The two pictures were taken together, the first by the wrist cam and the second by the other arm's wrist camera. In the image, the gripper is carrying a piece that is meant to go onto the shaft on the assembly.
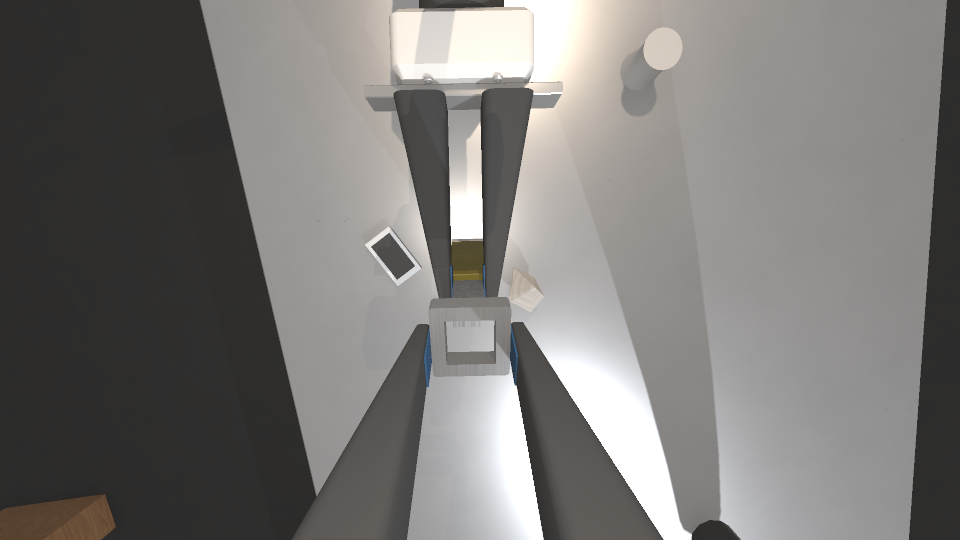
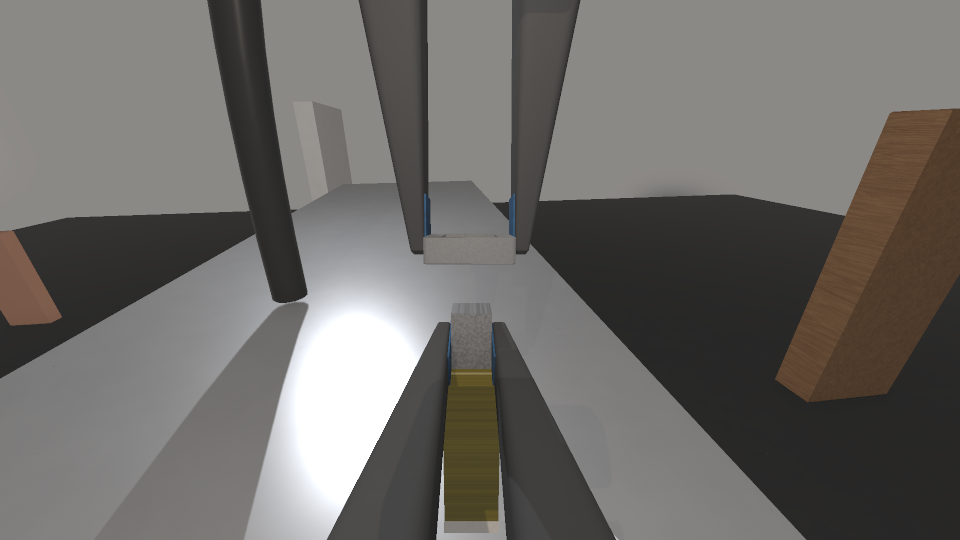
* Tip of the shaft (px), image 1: [468, 312]
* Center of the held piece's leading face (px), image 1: [470, 331]
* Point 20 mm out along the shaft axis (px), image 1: [468, 333]
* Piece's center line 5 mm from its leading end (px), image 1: [470, 337]
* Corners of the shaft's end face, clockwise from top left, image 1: [451, 298], [484, 297], [484, 326], [453, 327]
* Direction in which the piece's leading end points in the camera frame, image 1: [-0.01, -0.37, 0.93]
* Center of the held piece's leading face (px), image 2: [469, 258]
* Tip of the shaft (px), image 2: [471, 308]
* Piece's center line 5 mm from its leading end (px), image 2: [469, 246]
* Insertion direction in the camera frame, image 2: [0.00, 0.98, 0.18]
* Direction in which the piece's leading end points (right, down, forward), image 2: [0.00, 0.98, 0.18]
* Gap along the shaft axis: 21.7 mm
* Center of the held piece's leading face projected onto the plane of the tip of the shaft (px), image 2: [469, 309]
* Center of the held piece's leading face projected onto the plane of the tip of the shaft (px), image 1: [469, 309]
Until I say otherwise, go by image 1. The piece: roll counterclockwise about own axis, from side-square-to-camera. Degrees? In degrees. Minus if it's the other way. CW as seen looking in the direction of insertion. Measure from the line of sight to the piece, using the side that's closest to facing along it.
0
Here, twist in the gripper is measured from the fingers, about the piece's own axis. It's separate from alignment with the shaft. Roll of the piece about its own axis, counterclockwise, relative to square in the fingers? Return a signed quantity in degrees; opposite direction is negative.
0
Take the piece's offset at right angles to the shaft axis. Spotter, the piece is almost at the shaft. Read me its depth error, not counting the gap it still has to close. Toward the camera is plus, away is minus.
+1.8 mm
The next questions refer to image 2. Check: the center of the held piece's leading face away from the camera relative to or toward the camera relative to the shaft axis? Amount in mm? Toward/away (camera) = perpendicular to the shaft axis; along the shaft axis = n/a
Toward, 1.8 mm
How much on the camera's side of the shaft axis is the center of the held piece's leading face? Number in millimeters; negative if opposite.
1.8
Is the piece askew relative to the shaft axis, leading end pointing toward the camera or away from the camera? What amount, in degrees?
0 deg
